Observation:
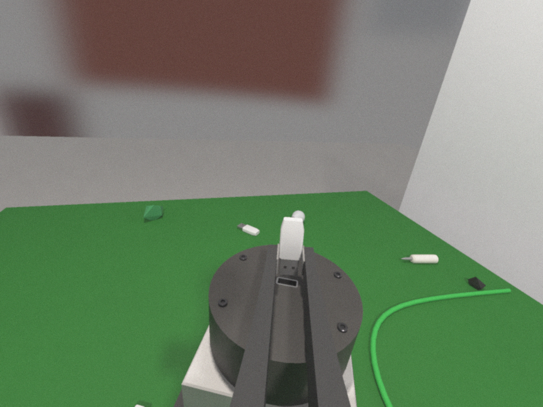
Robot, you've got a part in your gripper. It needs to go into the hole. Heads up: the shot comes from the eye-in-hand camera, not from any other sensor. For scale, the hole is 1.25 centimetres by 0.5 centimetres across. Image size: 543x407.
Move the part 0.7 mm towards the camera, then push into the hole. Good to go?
No. Tilt the part's top 3.2 degrees right and 8.3 degrees towards the camera, pivoting on its tip. Roll it 5.8 degrees clockwise, as seen from its top. Then make that move, and push it straight in.

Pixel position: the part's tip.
(288, 273)

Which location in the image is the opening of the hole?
(287, 282)

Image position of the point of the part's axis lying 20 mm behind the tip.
(290, 245)

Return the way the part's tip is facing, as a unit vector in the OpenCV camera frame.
[-0.05, 0.95, 0.29]

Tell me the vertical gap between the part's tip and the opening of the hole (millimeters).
6.8

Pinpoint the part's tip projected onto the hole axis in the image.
(288, 274)

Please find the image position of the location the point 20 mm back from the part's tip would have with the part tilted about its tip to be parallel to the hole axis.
(292, 248)

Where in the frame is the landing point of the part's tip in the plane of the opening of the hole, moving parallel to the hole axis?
(287, 281)
